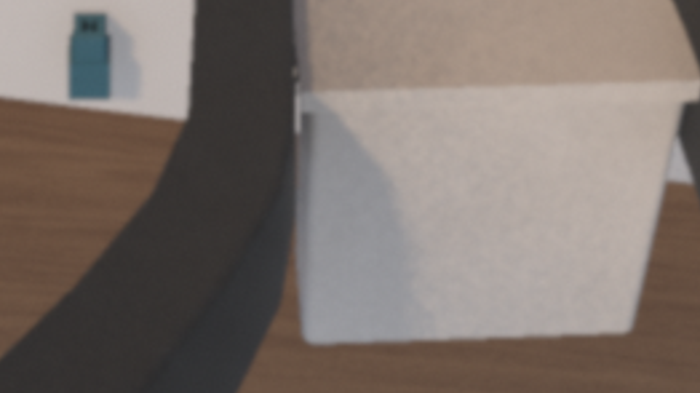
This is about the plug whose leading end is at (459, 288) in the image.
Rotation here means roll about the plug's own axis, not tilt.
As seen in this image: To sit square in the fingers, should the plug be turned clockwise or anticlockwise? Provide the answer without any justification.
Clockwise

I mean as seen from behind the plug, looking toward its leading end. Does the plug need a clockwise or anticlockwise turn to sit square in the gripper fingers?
Clockwise

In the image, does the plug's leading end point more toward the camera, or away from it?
Away
